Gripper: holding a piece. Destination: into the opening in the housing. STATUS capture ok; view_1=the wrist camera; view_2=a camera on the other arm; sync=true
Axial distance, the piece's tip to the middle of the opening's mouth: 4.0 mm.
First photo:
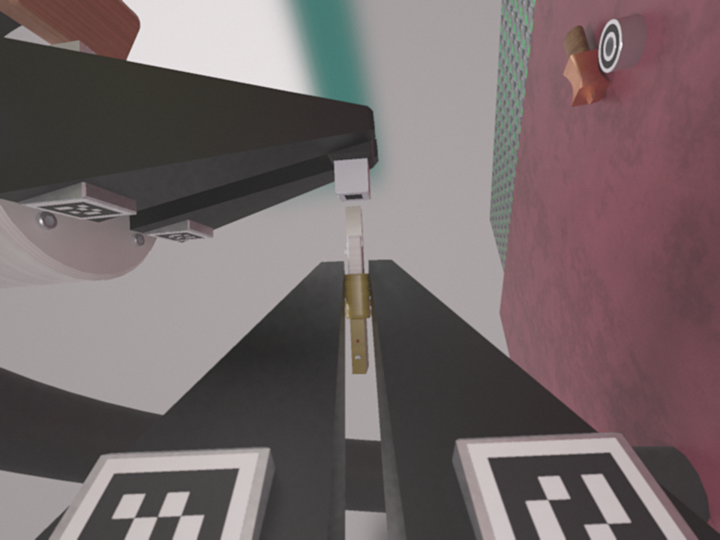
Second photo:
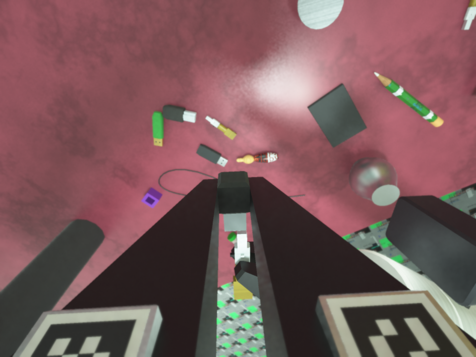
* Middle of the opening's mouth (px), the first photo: (353, 197)
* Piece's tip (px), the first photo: (353, 208)
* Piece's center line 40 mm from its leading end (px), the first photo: (360, 350)
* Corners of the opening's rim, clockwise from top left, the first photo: (344, 195), (361, 194), (362, 198), (346, 199)
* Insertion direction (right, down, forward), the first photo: [-0.04, -1.00, 0.07]
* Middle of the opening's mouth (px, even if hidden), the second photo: (235, 224)
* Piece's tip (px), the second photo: (241, 231)
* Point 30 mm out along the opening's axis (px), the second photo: (237, 271)
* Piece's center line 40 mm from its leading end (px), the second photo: (242, 289)
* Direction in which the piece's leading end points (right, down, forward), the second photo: [-0.02, -0.88, -0.47]
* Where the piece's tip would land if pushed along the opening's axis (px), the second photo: (241, 224)
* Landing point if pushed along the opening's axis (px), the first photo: (353, 194)
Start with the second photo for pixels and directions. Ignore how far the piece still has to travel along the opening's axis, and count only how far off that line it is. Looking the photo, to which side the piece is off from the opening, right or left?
Right
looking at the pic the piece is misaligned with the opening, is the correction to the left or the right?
to the left
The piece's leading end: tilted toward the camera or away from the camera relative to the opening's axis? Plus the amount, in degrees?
0 degrees
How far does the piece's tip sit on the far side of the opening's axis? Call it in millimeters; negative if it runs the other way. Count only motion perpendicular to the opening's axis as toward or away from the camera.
0.2
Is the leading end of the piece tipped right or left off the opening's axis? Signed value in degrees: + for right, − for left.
0
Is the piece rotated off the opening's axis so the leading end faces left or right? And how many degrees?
0 degrees
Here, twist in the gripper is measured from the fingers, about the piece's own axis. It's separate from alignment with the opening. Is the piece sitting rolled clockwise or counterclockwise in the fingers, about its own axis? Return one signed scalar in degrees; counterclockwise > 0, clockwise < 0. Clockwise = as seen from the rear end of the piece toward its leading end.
6
